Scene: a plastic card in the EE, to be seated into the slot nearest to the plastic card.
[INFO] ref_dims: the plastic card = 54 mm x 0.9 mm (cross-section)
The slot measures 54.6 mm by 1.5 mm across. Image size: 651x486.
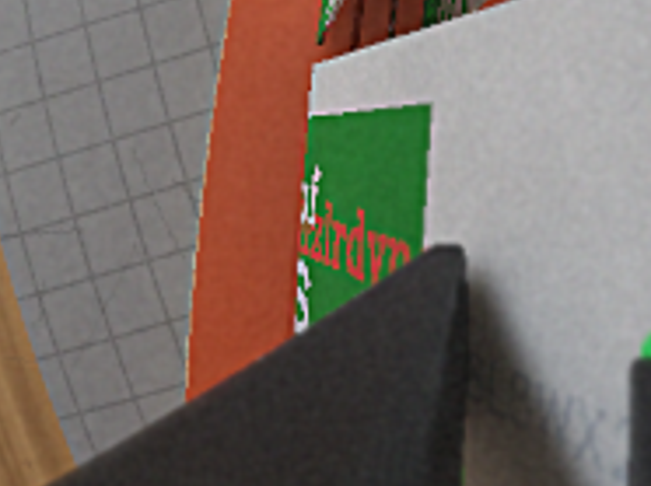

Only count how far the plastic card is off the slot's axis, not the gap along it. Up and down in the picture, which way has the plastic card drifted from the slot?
Down
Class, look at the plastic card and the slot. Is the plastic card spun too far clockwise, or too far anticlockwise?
anticlockwise
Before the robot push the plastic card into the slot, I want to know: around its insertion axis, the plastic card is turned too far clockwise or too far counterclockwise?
Too far counterclockwise
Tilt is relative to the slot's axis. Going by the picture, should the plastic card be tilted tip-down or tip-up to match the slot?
tip-down
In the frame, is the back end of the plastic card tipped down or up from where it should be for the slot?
down
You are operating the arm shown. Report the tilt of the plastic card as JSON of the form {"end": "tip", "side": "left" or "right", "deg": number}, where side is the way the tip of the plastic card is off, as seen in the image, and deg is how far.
{"end": "tip", "side": "left", "deg": 11}
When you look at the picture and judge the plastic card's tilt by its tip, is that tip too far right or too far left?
The tip is too far left.
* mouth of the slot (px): (298, 235)
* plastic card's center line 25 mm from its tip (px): (355, 267)
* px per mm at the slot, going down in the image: 6.2
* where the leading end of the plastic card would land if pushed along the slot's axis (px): (297, 244)
